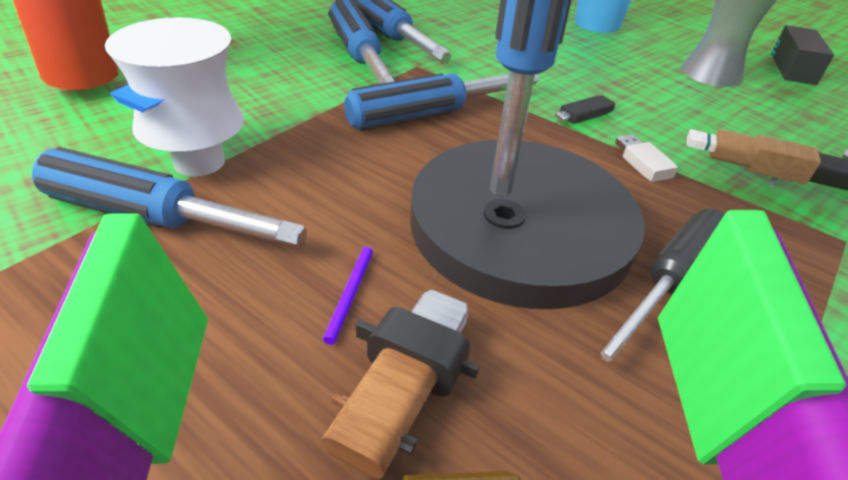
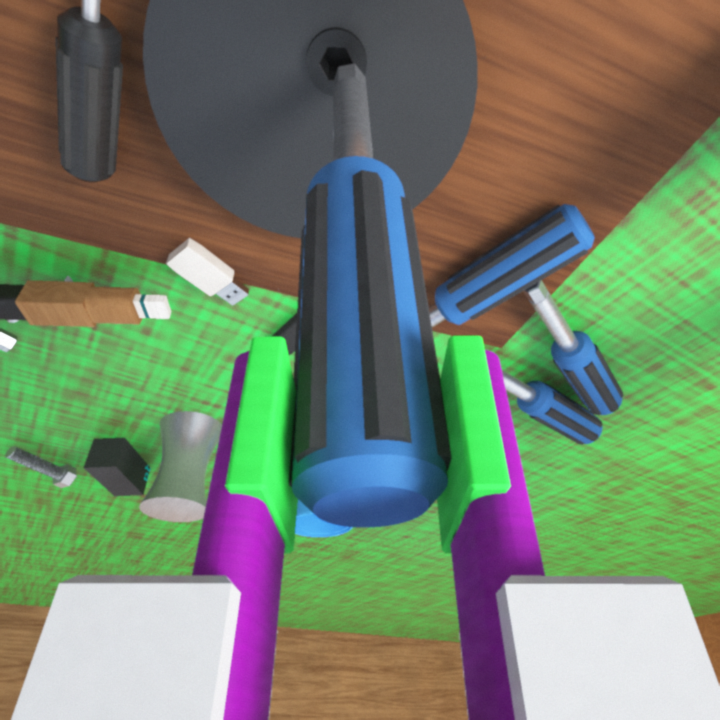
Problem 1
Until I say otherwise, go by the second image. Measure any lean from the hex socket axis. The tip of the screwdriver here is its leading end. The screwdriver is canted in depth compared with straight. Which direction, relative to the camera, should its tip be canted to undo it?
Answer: Away from the camera

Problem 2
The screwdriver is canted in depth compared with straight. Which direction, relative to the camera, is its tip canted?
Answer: Toward the camera

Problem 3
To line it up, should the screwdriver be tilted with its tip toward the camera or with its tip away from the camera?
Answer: Tilt it 1.9° with its tip away from the camera.

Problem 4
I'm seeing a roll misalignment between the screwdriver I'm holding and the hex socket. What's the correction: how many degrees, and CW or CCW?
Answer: 11.7° CW

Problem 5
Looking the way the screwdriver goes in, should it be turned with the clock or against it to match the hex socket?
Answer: With it

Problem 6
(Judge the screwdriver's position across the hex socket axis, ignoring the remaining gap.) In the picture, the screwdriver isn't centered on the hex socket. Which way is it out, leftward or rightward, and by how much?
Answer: Rightward, 3.8 mm

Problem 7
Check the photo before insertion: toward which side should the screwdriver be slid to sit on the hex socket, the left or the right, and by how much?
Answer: The left, 3.8 mm

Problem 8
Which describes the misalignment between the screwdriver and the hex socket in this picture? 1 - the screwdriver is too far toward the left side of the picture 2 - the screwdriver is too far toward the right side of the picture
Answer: 2
